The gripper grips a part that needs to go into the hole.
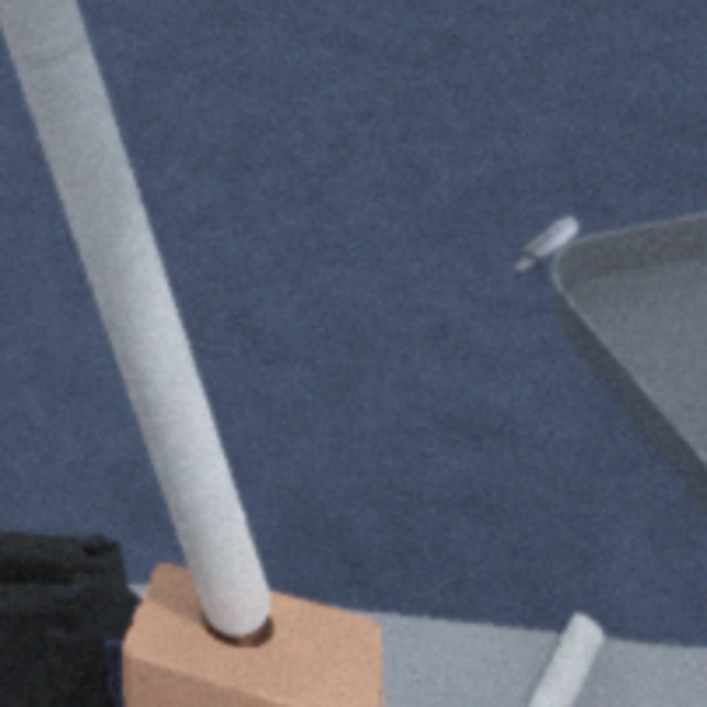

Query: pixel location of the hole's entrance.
[236, 621]
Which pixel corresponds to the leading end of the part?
[236, 600]
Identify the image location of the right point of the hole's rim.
[274, 627]
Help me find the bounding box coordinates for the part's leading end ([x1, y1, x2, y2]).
[202, 568, 270, 635]
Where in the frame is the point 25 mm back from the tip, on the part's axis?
[188, 458]
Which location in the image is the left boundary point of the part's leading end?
[202, 601]
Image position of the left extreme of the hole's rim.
[199, 615]
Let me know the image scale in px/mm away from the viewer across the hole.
5.0
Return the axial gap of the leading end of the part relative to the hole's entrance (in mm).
3
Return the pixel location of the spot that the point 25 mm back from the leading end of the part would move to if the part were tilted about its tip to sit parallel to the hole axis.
[231, 415]
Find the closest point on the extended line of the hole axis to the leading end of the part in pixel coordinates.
[235, 600]
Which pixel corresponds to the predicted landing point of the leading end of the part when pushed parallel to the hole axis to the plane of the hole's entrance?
[236, 621]
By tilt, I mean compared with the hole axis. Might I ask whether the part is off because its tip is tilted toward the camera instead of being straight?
No
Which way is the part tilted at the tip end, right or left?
Right
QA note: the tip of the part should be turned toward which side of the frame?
Left
